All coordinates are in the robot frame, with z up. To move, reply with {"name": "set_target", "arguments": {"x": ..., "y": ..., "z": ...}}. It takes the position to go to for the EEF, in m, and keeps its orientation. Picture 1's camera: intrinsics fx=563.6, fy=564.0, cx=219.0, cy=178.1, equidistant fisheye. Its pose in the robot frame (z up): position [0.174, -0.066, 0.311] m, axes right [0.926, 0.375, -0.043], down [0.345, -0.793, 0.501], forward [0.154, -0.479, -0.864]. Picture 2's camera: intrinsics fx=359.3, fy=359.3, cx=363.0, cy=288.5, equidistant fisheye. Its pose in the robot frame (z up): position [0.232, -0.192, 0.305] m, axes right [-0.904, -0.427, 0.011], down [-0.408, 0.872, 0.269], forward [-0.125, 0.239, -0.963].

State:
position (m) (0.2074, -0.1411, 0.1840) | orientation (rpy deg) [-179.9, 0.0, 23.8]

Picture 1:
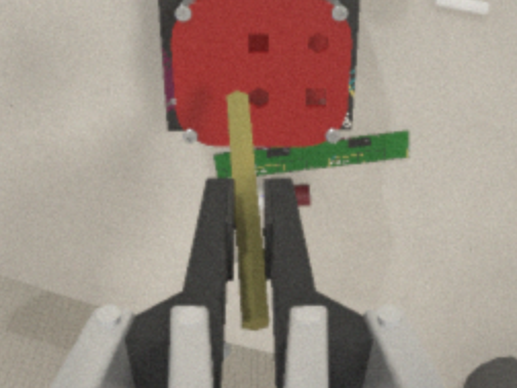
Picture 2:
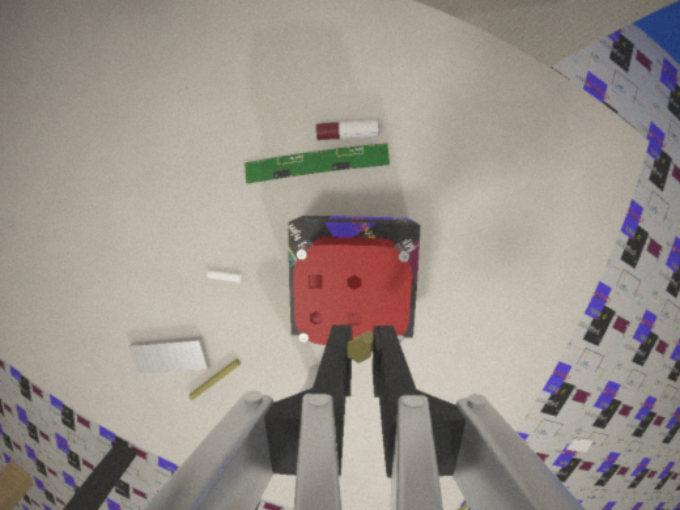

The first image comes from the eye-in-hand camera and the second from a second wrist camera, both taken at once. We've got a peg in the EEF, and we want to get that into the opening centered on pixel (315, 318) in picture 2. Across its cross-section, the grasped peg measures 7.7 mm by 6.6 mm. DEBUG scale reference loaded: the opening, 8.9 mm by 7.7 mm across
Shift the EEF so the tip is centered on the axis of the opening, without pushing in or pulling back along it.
{"name": "set_target", "arguments": {"x": 0.2333, "y": -0.1231, "z": 0.1840}}
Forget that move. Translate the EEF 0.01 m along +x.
{"name": "set_target", "arguments": {"x": 0.2174, "y": -0.1411, "z": 0.1840}}
